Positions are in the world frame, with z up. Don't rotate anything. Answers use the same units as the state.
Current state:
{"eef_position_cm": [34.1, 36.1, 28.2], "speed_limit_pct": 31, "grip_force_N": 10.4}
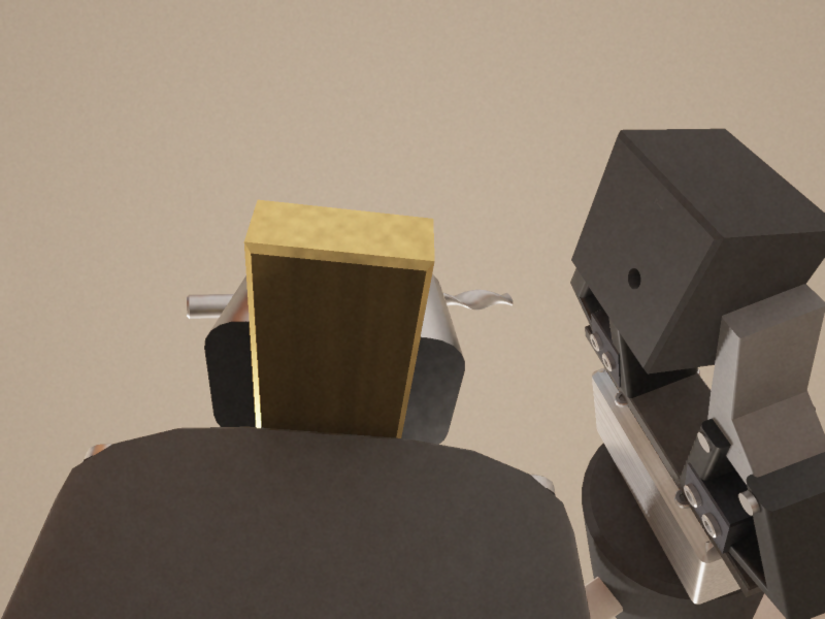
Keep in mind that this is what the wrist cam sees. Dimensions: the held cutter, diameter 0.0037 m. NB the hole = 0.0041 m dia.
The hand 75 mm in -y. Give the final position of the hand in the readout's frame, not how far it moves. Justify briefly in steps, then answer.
Now at [34.1, 36.1, 28.2]
Move by [0.0, -7.5, 0.0]
x: 34.1 + 0.0 = 34.1
y: 36.1 - 7.5 = 28.6
z: 28.2 + 0.0 = 28.2
Answer: [34.1, 28.6, 28.2]
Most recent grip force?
10.4 N
